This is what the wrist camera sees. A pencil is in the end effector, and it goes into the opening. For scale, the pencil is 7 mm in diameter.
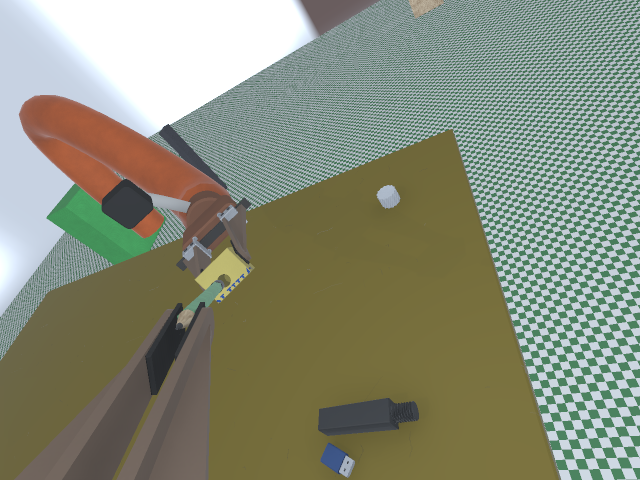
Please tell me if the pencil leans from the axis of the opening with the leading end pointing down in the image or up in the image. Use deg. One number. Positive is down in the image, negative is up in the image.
0
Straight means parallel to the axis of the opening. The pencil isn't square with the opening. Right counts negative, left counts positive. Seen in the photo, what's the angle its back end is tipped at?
-3°
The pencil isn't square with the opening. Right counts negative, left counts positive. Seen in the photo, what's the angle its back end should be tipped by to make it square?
3°
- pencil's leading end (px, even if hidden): (218, 285)
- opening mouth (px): (224, 280)
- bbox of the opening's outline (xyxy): [217, 274, 230, 287]
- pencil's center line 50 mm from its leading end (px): (205, 299)
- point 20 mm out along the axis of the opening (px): (218, 284)
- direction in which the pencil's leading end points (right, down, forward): [-0.14, 0.04, 0.99]
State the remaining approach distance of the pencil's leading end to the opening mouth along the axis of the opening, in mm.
Unclear when looking along the axis: about 18 to 45 mm. A look from the side would settle it.
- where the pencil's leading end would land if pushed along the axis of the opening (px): (226, 279)
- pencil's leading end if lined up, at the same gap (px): (216, 286)
